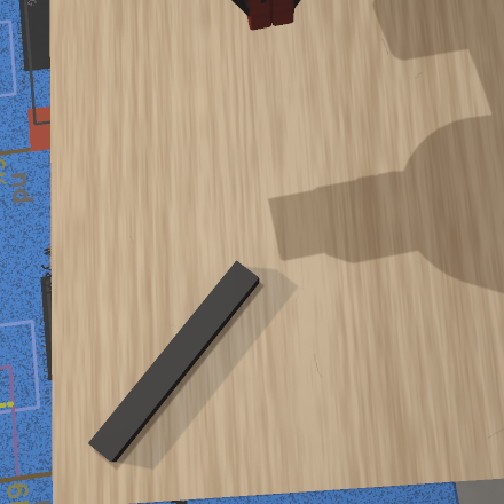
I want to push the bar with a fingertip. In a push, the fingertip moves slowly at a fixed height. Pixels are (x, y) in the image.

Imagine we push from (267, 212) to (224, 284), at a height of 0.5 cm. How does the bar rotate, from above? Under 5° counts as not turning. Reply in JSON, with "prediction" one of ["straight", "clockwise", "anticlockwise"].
{"prediction": "straight"}
